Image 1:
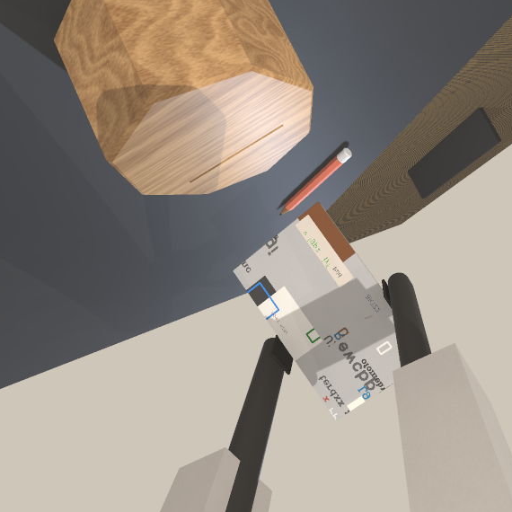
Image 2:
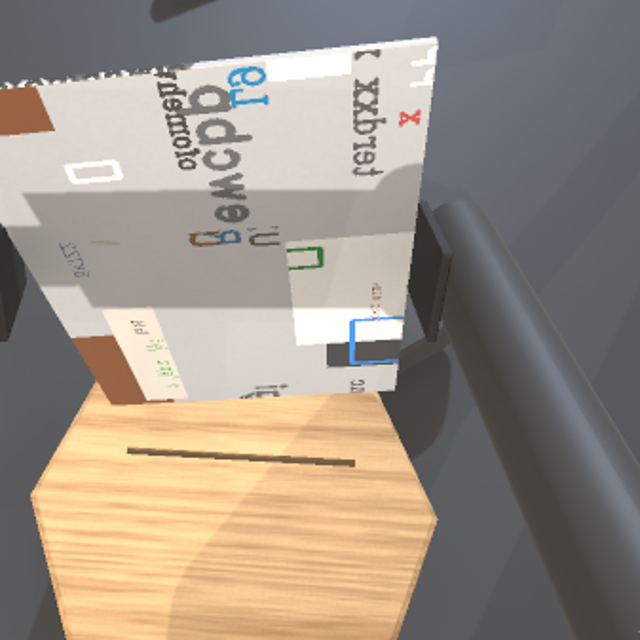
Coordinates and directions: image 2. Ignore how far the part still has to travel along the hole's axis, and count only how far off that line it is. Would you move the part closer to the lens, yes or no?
No
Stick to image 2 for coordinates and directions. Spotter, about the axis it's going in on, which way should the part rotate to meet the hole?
Clockwise
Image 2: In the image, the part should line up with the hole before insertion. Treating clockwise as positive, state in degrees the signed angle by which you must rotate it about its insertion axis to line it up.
+3.3°
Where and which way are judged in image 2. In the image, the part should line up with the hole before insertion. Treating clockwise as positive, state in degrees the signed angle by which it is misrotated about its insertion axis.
-3.3°
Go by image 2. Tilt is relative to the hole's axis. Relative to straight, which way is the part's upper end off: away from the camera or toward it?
Its upper end is off away from the camera.
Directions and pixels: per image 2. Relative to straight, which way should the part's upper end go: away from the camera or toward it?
Its upper end should go toward the camera.
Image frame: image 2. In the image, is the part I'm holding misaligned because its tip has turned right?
Yes
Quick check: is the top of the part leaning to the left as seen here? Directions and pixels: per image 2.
Yes.
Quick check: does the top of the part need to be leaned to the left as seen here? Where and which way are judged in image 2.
No.
